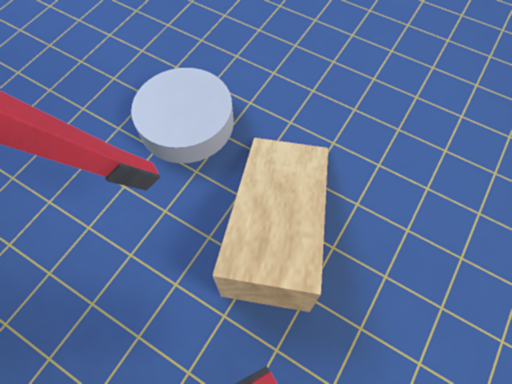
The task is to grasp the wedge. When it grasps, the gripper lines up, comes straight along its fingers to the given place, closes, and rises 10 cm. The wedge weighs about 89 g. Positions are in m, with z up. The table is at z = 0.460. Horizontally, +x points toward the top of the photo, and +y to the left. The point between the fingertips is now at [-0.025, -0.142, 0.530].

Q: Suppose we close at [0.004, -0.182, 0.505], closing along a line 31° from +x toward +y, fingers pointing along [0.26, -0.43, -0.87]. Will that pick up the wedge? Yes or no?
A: No
